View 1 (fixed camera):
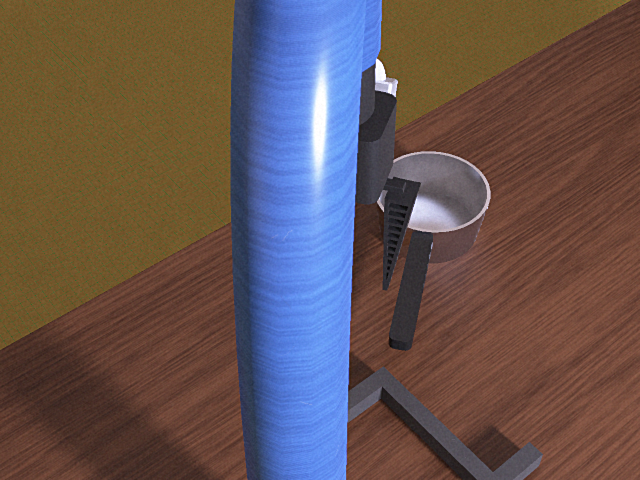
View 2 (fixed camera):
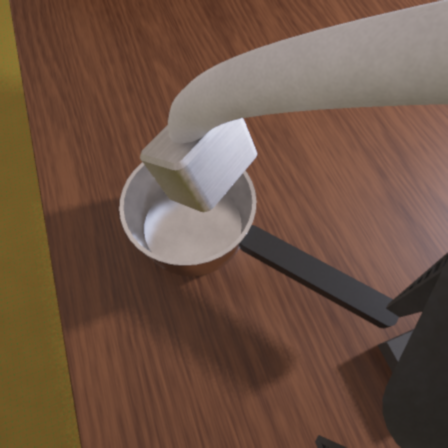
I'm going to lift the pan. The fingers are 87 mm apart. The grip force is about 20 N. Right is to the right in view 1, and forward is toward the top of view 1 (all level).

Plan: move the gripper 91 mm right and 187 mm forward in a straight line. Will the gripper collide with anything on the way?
No.
